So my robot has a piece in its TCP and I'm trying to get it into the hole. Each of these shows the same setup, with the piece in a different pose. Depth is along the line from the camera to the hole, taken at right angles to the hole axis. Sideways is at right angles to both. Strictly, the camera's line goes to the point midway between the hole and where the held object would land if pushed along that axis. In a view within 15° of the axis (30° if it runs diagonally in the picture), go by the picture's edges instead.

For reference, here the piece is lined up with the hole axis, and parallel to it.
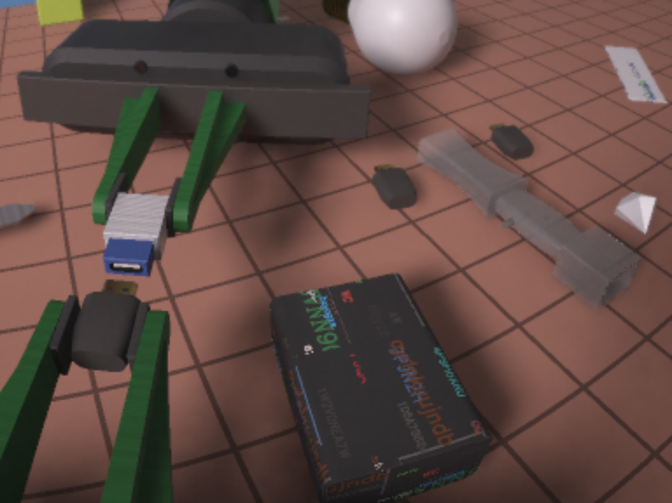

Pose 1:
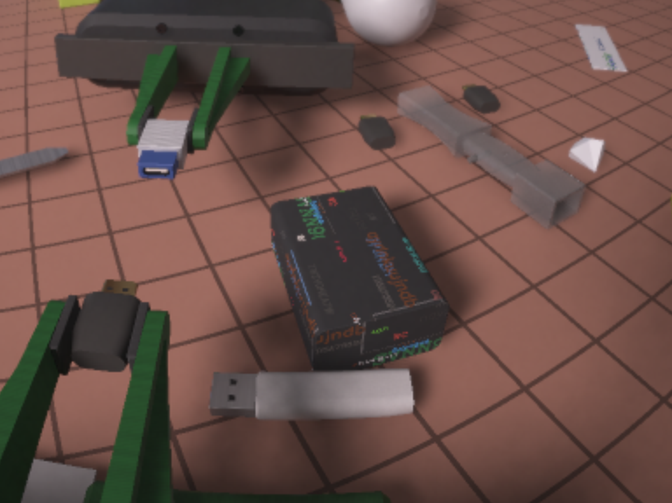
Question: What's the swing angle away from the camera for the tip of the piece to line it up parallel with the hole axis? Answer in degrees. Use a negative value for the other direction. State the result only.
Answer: 0
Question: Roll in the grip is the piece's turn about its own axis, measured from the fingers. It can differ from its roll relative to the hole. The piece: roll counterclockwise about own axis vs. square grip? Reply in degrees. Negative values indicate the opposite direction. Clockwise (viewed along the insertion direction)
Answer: 0
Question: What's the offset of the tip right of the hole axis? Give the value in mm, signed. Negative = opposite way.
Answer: 0

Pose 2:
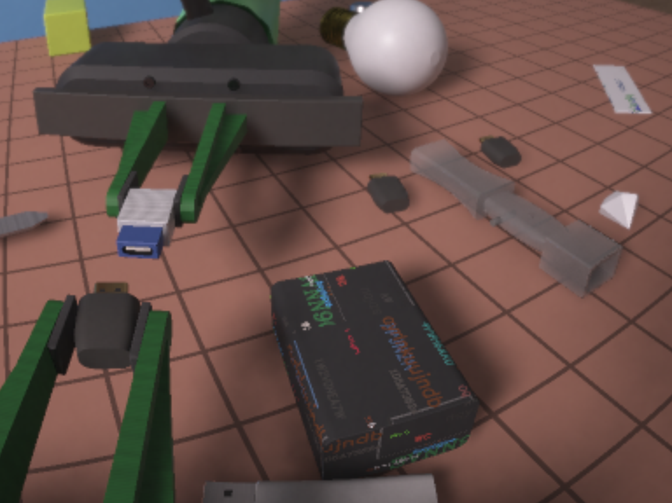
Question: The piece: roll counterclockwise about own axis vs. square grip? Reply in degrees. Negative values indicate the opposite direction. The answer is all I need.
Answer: 0
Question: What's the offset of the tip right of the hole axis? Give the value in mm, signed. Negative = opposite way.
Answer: -3

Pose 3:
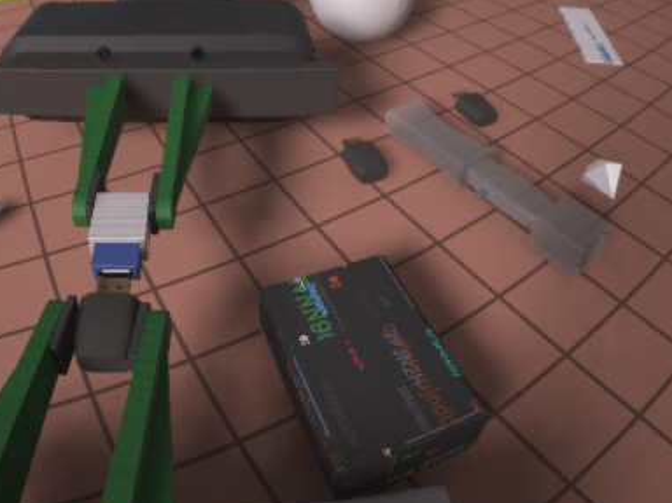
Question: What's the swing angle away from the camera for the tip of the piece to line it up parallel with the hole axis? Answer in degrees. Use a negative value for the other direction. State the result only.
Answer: 0
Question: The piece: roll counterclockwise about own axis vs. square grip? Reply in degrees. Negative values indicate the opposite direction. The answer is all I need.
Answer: 0
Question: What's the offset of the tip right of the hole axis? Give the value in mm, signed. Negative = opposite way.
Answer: 0

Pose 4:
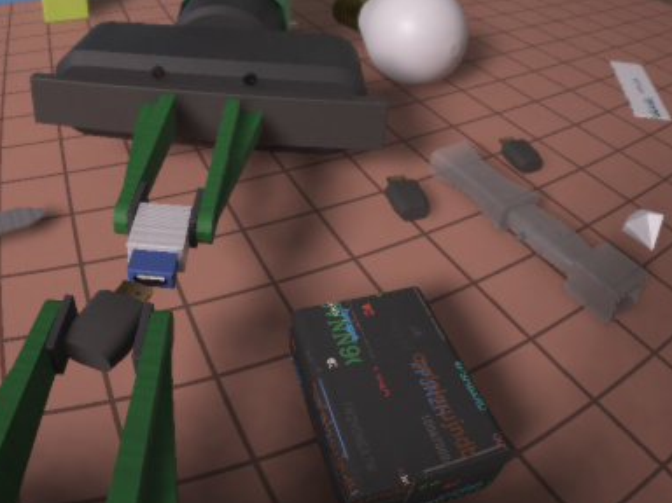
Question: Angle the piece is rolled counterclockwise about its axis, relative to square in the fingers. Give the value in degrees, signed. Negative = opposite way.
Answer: 0
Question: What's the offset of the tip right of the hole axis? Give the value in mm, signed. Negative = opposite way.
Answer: -2

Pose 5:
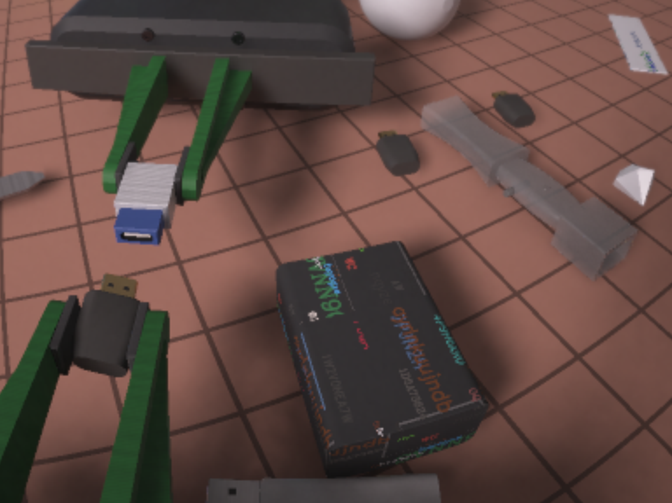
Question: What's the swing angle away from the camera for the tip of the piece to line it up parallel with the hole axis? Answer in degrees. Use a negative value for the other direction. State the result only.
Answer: 5
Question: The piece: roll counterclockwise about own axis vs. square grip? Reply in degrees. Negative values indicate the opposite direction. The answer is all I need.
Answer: -13
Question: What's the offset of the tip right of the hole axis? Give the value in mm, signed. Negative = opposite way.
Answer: -1

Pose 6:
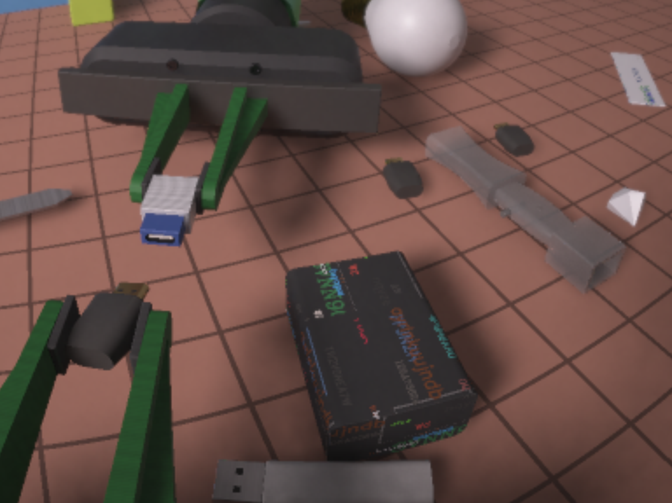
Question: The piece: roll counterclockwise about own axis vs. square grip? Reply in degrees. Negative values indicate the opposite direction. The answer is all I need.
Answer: 13
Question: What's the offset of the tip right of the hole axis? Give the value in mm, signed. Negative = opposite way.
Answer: -2

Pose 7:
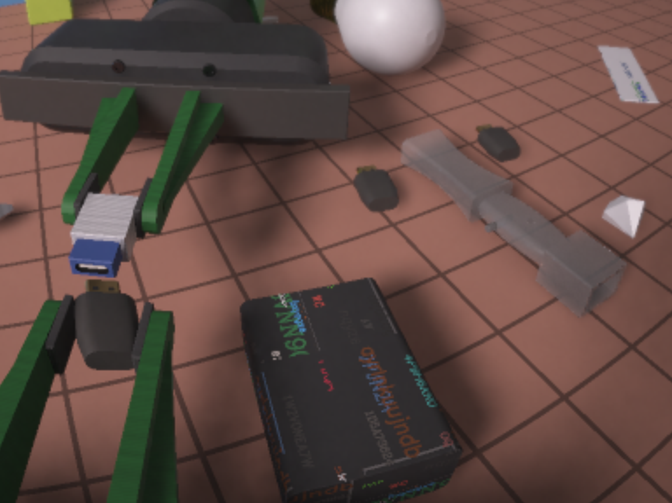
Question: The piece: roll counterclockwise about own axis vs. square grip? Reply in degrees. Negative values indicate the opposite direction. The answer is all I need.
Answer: -14
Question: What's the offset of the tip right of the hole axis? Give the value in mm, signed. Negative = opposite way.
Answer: 3
